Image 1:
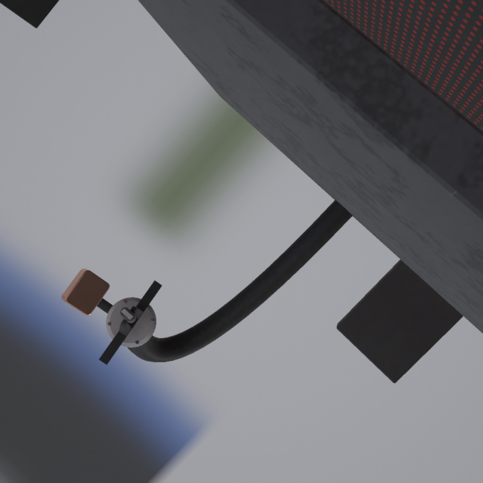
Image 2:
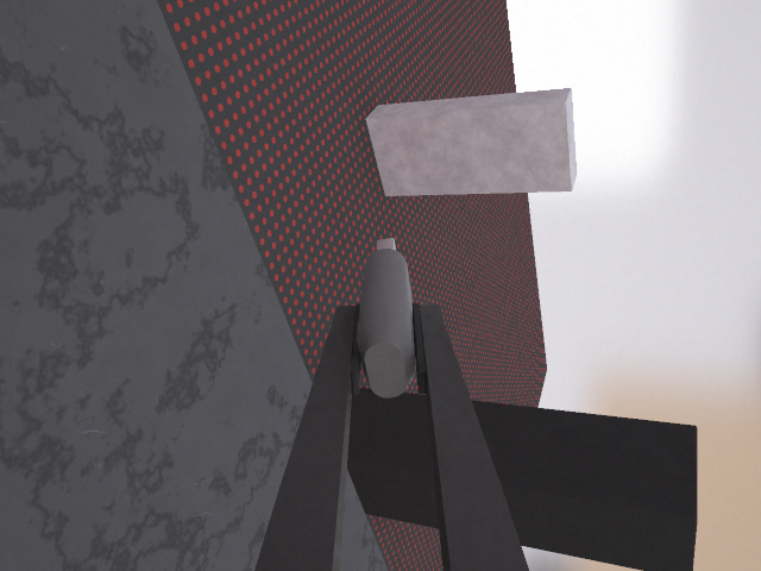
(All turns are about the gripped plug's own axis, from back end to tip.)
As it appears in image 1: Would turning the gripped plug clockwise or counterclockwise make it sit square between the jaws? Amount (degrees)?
Counterclockwise, 9 deg
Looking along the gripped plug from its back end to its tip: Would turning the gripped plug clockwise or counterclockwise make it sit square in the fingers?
Clockwise
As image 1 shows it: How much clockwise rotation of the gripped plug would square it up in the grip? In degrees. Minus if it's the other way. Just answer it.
-9
